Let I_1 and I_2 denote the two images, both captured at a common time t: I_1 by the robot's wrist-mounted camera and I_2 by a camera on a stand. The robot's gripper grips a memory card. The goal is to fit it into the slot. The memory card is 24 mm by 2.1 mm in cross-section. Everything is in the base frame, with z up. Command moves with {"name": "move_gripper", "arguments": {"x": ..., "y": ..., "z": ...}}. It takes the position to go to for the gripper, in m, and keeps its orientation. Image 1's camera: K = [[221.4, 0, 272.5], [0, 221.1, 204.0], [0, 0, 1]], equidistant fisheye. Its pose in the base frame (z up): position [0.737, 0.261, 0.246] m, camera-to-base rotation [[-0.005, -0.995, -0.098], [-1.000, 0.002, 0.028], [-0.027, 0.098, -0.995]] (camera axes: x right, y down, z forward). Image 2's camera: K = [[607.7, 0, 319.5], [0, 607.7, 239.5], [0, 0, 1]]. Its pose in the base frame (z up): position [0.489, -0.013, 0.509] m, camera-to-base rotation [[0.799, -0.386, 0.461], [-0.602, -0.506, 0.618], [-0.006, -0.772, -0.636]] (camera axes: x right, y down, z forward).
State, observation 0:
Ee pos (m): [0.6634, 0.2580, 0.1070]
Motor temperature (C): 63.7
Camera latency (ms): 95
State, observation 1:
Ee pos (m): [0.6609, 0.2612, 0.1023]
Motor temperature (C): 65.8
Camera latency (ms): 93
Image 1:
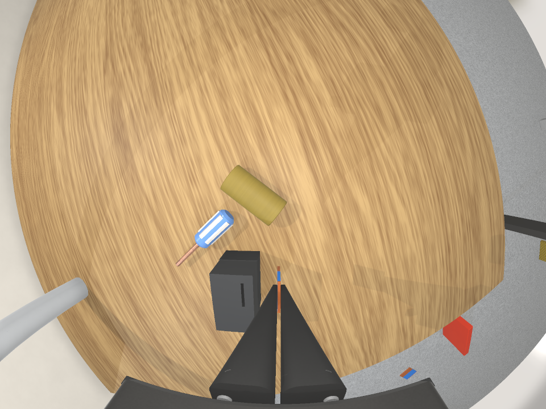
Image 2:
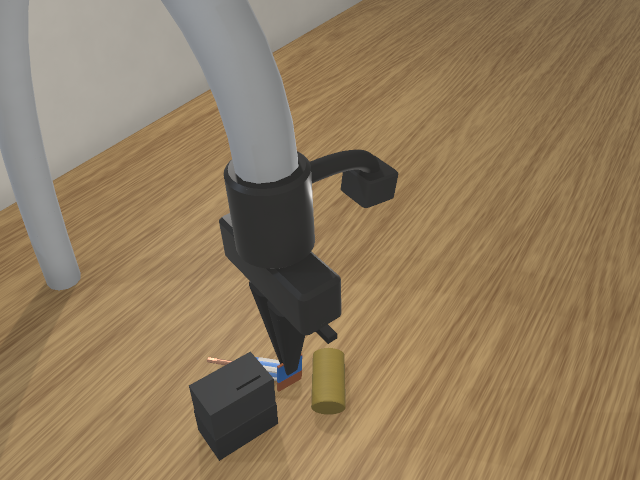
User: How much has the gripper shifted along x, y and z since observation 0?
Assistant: [-0.0025, 0.0032, -0.0047]

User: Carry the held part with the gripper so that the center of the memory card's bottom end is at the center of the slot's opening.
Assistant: {"name": "move_gripper", "arguments": {"x": 0.6385, "y": 0.2931, "z": 0.0895}}

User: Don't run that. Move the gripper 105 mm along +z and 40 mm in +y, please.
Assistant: {"name": "move_gripper", "arguments": {"x": 0.6609, "y": 0.3012, "z": 0.2073}}
